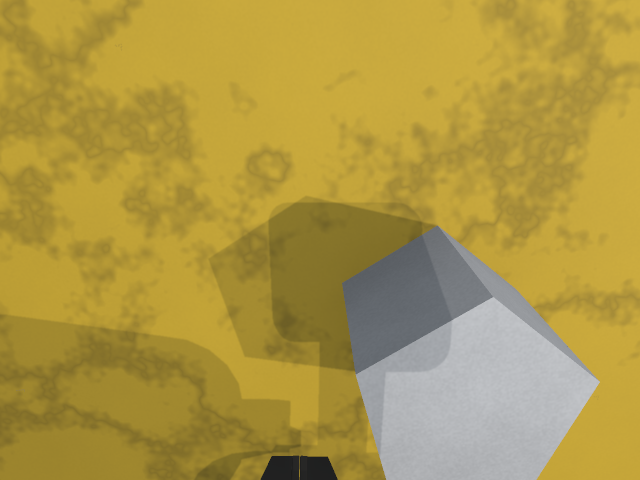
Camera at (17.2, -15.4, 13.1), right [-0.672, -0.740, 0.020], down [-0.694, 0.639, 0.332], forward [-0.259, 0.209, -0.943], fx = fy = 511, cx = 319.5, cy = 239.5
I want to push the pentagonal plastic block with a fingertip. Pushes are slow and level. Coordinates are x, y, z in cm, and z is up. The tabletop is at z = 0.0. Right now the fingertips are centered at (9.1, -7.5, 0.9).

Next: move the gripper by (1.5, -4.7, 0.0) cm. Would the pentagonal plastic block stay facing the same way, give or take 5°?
No

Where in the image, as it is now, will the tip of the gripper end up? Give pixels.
(390, 334)

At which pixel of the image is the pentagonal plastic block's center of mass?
(445, 353)

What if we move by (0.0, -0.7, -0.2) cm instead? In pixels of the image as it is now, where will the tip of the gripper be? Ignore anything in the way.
(317, 443)
